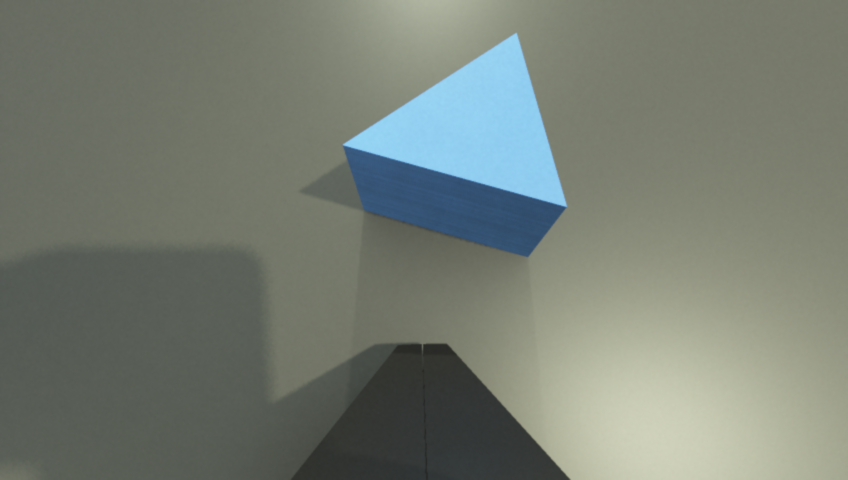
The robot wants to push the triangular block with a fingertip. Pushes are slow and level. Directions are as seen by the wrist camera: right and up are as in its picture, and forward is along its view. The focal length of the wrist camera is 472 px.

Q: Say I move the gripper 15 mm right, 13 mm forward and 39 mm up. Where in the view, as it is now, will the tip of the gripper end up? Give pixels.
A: (483, 174)

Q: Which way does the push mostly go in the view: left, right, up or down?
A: up

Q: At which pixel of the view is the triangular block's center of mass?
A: (467, 164)

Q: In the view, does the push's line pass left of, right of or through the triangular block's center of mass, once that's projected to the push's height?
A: Right of it

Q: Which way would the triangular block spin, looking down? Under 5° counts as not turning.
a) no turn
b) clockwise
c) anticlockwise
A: c

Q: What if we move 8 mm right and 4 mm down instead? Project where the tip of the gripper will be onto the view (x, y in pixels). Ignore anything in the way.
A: (458, 368)

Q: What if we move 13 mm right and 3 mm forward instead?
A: (479, 346)

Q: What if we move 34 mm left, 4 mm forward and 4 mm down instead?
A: (271, 363)
